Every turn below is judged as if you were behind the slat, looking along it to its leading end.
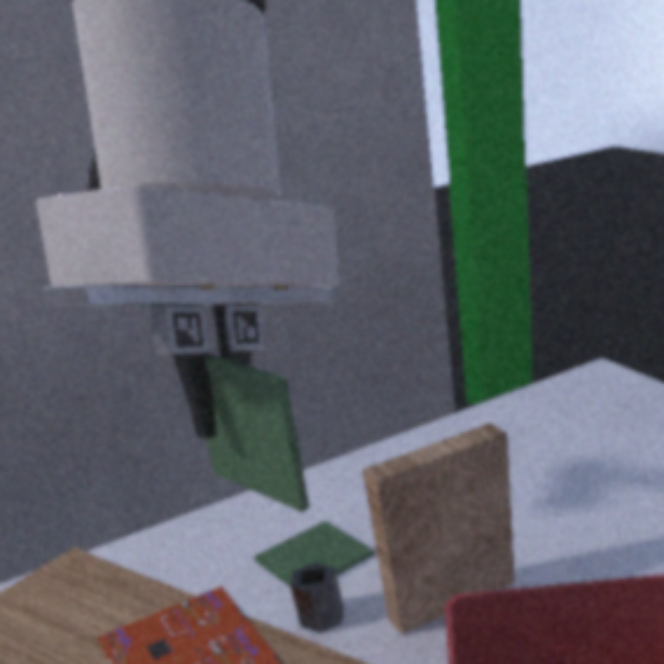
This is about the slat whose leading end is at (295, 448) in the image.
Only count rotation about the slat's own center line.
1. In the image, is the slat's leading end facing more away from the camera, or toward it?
toward

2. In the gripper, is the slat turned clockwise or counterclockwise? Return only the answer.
clockwise
